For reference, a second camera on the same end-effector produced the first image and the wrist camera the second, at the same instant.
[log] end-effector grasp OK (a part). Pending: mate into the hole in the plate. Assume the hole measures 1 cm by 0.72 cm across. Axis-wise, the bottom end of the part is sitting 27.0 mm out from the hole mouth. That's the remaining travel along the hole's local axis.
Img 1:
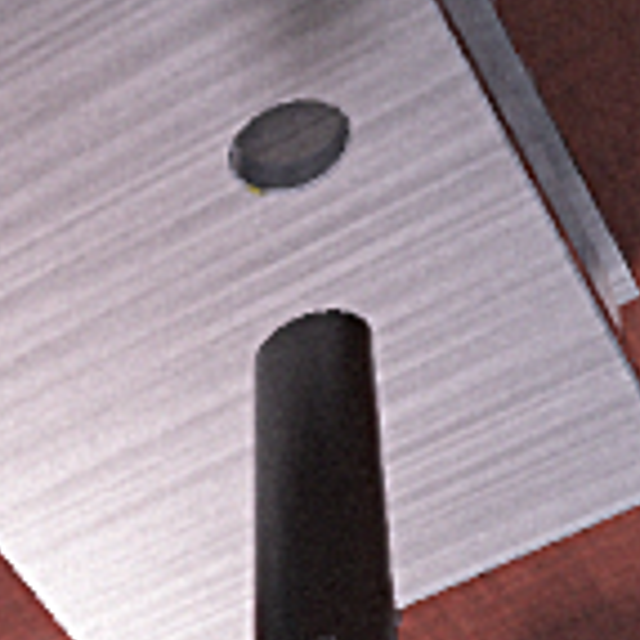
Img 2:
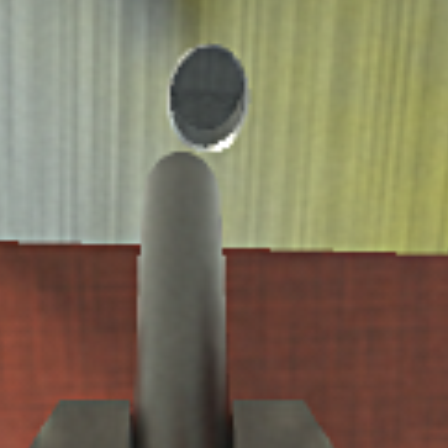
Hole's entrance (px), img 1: (290,148)
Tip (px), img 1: (312,354)
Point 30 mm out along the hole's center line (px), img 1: (294,347)
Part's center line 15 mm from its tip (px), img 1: (317,478)
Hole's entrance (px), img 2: (207,98)
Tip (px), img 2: (181,204)
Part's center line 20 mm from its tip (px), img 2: (181,306)
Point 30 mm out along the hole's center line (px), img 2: (216,220)
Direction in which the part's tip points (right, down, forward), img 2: [0.00, -0.50, 0.87]
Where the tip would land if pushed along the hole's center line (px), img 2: (178,97)
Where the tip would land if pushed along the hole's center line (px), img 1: (306,176)
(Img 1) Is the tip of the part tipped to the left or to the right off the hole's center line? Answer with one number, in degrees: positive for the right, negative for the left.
-0.2
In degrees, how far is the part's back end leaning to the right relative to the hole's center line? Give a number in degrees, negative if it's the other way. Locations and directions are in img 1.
0.2
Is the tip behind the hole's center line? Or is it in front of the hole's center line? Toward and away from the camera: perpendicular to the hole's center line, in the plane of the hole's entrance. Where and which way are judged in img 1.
Behind
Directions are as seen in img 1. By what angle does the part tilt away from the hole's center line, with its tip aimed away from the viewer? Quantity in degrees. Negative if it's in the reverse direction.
-0.7
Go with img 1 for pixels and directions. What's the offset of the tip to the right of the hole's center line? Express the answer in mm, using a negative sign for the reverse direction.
1
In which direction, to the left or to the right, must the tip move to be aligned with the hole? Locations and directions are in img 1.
Left
